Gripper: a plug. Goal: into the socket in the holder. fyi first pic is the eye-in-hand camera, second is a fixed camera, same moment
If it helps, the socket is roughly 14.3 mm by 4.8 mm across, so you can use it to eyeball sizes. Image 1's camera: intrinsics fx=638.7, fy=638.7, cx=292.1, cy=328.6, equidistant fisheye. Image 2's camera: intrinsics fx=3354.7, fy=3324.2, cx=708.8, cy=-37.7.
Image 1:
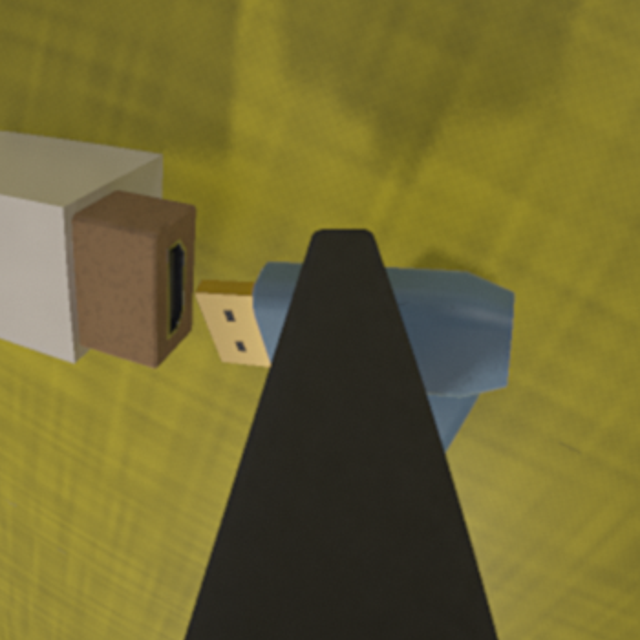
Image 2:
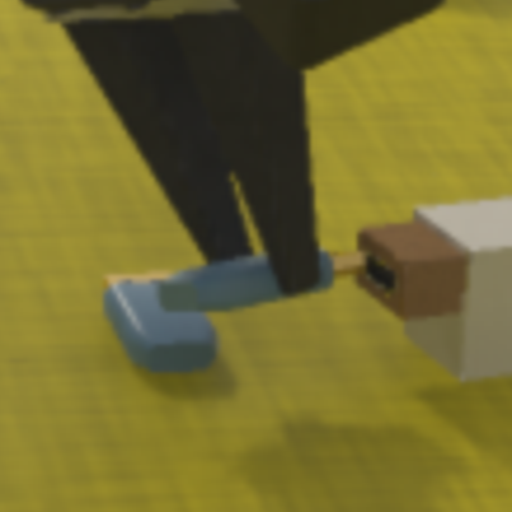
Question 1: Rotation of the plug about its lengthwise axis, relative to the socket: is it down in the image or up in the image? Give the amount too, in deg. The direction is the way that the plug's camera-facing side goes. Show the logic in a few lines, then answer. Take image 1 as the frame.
Across its tip, its midline runs from (207, 329) to (218, 306)
Matched to the socket, that would run from (206, 324) to (219, 310)
So it's rolled about 19° down in the image
Answer: down, 19 degrees
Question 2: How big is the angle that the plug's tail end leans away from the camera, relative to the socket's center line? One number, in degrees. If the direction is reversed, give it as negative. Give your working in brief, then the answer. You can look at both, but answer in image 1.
If it were straight, the plug would be seen about 70° from end-on
It's seen about 64° from end-on
Its tail end leans 70 - 64 = 6° toward the camera, so its tip points away from the camera
Answer: -6
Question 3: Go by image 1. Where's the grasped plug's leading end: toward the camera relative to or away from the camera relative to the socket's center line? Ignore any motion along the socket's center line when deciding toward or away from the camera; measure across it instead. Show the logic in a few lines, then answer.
Image 1: tip at (213, 317), socket at (176, 287)
Image 2: tip at (344, 261), socket at (379, 273)
Let g be the gap along the axis, d the offset away from image 1's camera, and s the offset downward in image 1
s ≈ 2.8 mm
In image 1 it looks 6.1 mm out along the axis: 0.92 g + 0.4 d - 0.01 s = 6.1
In image 2 it looks -3.3 mm across the axis (down is positive): 0.56 d - 0.83 s = -3.3
Solving: g = 7.4 mm, d = -1.7 mm
Answer: toward
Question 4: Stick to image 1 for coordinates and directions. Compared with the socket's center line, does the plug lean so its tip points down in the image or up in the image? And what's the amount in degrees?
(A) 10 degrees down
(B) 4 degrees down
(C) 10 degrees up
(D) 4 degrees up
A
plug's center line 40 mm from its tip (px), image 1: (503, 340)
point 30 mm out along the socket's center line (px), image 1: (373, 338)
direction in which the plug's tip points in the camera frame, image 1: [-0.94, -0.08, 0.32]
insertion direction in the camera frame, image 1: [-0.94, -0.25, 0.22]
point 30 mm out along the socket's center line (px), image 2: (245, 289)
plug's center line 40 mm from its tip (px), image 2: (181, 295)
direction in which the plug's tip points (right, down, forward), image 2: [0.72, -0.11, 0.68]
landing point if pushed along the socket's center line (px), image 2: (377, 258)
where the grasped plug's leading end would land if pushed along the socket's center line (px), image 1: (166, 305)
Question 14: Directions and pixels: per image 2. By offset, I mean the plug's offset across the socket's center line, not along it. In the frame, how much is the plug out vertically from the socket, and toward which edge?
3.3 mm, toward the top edge
